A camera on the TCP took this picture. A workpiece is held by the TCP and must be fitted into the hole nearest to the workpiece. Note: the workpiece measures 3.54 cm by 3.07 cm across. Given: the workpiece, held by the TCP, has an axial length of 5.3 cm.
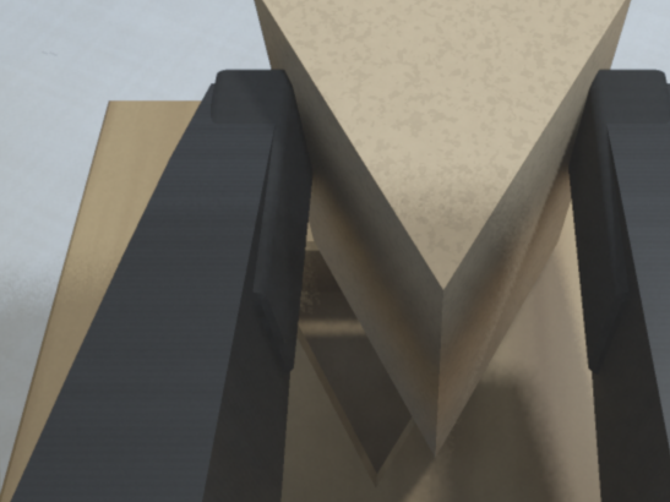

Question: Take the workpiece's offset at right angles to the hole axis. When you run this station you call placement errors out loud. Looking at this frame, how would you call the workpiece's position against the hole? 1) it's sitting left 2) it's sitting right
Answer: 2
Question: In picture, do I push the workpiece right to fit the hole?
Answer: No
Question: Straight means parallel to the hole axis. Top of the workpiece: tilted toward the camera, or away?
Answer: Toward
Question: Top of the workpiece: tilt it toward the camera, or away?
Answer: Away
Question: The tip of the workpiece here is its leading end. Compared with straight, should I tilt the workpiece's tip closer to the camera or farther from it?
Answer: Closer to the camera.
